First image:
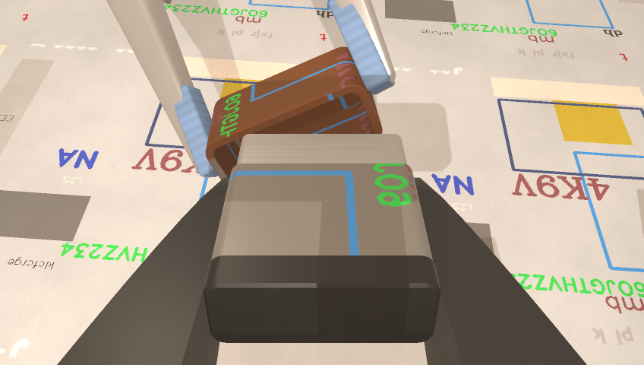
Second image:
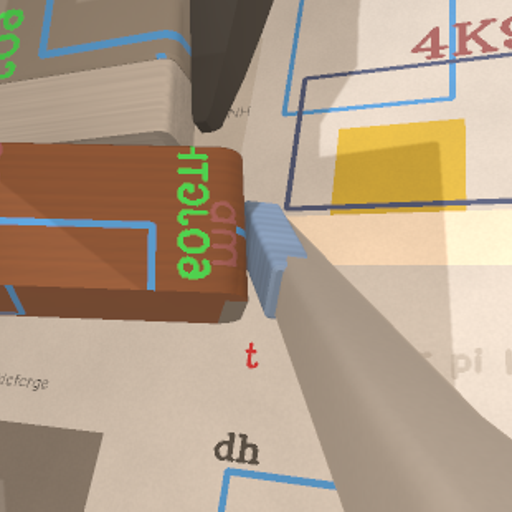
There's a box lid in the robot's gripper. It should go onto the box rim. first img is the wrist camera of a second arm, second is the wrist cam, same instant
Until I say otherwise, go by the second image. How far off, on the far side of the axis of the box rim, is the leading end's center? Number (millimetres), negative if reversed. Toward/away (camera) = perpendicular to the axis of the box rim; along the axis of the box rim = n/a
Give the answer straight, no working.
-5.1
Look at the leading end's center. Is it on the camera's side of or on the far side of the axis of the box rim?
camera's side
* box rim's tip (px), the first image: (322, 157)
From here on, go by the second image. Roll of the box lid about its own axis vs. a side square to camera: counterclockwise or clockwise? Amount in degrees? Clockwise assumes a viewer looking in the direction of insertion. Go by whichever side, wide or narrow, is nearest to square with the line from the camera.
3° counterclockwise
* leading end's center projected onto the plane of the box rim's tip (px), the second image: (109, 149)
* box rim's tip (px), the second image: (78, 157)
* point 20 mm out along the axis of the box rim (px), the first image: (322, 117)
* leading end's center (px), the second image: (107, 167)
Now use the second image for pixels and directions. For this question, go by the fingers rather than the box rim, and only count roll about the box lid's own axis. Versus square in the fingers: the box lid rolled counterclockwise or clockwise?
counterclockwise
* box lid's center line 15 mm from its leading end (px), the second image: (104, 254)
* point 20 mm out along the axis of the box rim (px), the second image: (64, 270)
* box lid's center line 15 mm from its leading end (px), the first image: (292, 114)
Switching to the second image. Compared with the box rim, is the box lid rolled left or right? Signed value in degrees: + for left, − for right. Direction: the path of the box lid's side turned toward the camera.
-23
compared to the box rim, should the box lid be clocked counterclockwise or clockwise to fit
counterclockwise
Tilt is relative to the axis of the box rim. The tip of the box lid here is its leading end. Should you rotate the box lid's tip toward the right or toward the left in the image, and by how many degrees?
Toward the right, 3°
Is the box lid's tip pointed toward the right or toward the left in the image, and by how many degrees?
Toward the left, 3°
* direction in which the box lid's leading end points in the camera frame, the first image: [0.06, 0.58, -0.81]
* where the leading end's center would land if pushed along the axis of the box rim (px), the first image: (293, 150)
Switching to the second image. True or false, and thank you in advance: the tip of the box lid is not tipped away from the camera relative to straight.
False
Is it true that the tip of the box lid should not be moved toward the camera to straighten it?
No
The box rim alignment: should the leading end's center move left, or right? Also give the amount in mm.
5.2 mm left
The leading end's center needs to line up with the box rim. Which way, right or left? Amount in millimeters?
5.2 mm left
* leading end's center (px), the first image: (293, 143)
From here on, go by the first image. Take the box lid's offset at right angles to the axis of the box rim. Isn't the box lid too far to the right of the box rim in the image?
No
